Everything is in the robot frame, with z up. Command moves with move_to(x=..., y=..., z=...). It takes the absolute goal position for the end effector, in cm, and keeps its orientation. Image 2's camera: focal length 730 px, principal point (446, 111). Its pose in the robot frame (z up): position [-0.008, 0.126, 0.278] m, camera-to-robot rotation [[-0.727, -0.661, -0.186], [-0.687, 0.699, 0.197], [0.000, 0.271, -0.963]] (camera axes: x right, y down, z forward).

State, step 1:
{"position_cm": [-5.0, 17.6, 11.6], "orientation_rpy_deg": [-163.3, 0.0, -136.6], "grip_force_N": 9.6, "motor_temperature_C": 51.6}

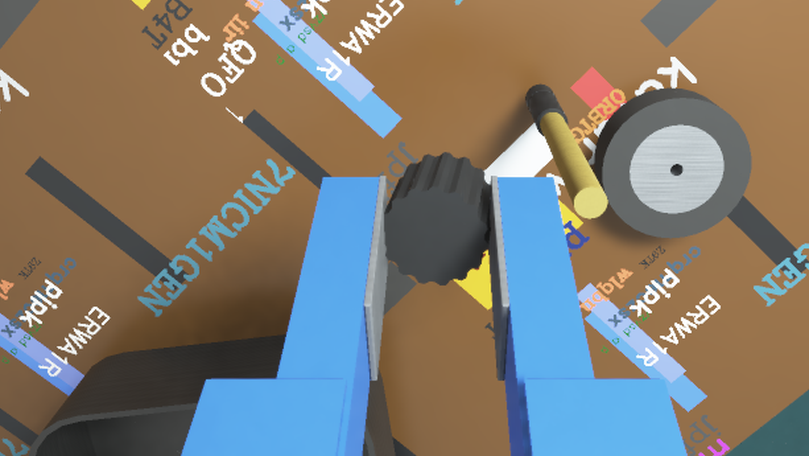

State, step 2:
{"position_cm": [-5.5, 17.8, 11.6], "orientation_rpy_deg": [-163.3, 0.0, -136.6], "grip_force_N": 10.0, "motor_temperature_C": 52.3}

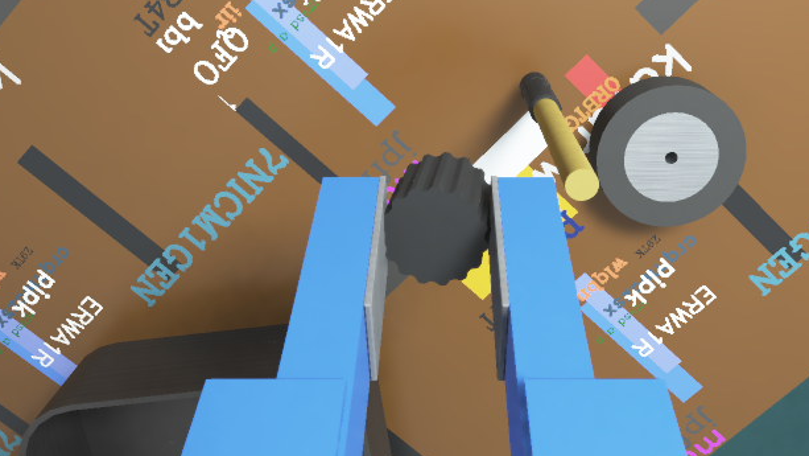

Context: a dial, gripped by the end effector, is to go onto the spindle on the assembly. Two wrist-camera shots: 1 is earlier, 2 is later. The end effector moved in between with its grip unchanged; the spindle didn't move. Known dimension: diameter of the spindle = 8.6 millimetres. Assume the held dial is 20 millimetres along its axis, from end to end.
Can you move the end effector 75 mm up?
move_to(x=-5.5, y=17.8, z=19.1)
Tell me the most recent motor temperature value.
52.3 C
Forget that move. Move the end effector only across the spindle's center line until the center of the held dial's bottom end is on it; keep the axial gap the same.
move_to(x=-7.8, y=15.2, z=11.6)
